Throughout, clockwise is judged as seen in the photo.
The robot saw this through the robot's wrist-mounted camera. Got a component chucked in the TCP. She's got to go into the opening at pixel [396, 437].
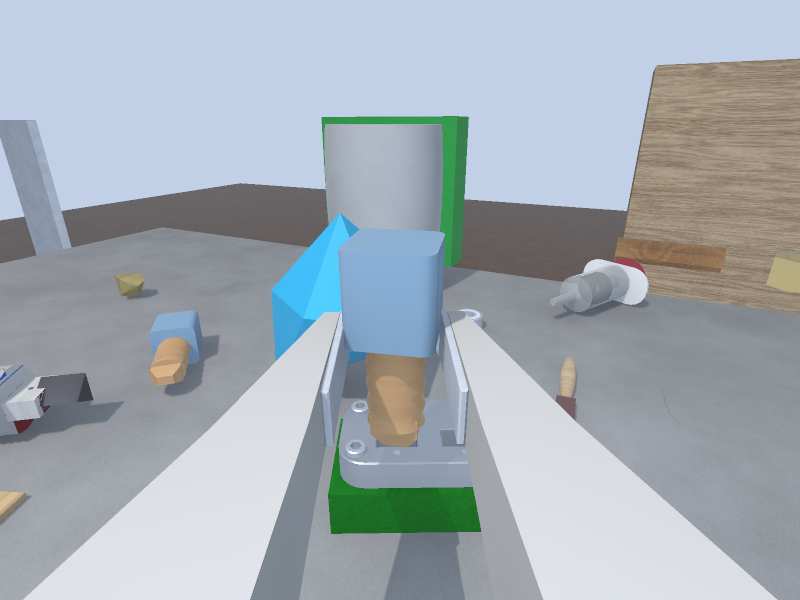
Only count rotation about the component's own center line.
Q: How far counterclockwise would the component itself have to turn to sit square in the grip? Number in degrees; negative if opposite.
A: 11.9
